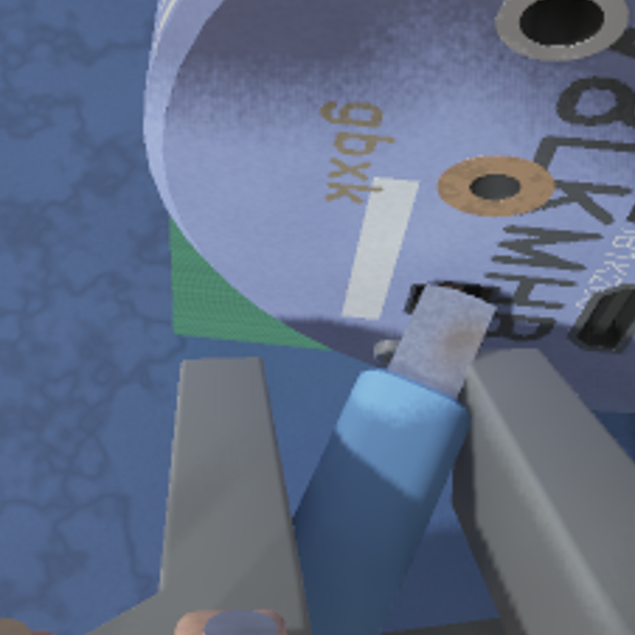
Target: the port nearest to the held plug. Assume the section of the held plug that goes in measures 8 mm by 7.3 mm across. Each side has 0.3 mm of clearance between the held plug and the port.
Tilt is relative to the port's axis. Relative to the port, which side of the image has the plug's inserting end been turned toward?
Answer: Right

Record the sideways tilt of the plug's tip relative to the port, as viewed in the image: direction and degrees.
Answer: Right, 19°

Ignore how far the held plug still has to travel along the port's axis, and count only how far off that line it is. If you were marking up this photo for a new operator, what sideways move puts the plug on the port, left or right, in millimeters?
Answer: Left, 0.7 mm

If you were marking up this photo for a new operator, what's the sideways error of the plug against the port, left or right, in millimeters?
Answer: Right, 0.7 mm

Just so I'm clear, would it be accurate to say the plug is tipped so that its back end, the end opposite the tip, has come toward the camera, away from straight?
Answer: Yes

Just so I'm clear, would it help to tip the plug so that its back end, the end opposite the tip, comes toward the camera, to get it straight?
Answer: No

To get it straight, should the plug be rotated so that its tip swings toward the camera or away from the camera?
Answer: Toward the camera

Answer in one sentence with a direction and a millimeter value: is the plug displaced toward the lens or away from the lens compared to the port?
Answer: It is displaced 4.3 mm toward the lens.
